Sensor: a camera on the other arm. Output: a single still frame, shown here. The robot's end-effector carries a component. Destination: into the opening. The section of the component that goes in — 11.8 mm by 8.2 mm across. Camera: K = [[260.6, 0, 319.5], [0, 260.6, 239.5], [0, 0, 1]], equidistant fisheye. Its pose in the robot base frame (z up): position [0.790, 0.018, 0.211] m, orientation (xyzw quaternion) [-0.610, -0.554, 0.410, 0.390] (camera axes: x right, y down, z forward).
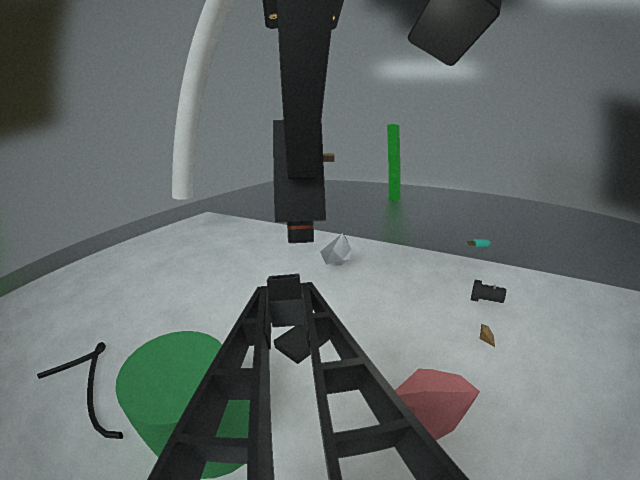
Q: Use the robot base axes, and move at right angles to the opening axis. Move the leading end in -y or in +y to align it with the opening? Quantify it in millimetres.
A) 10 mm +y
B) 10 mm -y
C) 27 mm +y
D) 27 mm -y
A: B
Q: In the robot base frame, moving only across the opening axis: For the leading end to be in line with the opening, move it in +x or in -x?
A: -x
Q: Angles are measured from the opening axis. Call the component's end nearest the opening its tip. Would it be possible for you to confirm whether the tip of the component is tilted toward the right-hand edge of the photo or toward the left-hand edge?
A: It is tilted toward the left-hand edge.
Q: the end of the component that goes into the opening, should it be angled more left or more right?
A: right
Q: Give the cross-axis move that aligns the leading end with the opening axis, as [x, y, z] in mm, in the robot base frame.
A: [-8.6, -10.5, -2.8]
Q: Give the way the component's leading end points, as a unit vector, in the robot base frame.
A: [0.32, -0.04, -0.95]
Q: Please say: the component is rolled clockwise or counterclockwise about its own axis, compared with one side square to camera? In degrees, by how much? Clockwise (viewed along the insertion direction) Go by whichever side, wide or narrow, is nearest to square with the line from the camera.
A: 2 degrees counterclockwise
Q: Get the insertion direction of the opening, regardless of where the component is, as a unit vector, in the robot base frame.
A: [0.31, 0.00, -0.95]
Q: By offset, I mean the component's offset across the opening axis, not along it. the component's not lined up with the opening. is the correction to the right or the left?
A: to the left
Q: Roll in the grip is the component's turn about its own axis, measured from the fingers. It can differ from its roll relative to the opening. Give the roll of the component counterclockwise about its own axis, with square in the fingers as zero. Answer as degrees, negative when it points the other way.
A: 0
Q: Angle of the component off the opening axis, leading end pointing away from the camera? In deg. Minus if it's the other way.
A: 0
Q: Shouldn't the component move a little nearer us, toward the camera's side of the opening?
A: No
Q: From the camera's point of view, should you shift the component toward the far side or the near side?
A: The far side
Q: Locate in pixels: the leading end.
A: (301, 242)
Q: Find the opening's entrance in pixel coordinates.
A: (283, 276)
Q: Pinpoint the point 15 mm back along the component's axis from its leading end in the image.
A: (299, 209)
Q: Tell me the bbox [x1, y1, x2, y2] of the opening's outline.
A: [271, 274, 295, 278]
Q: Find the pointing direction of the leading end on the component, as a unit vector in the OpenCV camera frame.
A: [0.04, 1.00, 0.04]
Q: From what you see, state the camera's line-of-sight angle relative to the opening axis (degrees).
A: 80
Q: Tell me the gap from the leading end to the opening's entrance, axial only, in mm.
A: 17
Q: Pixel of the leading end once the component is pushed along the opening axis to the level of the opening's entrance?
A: (304, 278)
